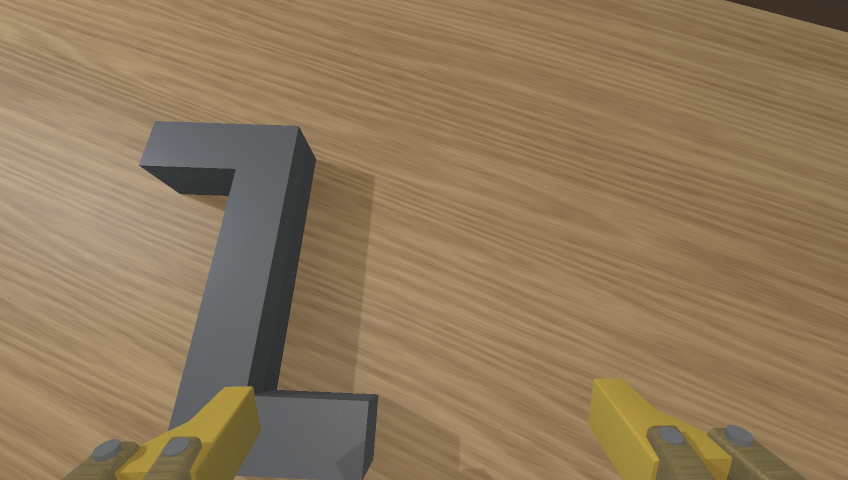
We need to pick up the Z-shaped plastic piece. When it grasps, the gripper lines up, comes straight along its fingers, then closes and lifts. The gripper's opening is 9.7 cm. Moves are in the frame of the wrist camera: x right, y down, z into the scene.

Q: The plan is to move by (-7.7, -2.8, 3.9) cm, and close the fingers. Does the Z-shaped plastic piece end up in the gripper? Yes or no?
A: Yes

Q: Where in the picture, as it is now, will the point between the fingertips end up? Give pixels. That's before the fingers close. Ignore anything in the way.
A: (235, 289)

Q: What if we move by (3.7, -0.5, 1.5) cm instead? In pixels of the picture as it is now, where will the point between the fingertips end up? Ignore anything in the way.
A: (534, 368)

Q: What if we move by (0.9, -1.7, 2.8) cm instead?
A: (449, 323)

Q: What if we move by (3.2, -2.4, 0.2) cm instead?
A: (531, 323)

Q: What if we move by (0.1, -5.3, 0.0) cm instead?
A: (429, 225)

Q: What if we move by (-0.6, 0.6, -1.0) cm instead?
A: (402, 449)
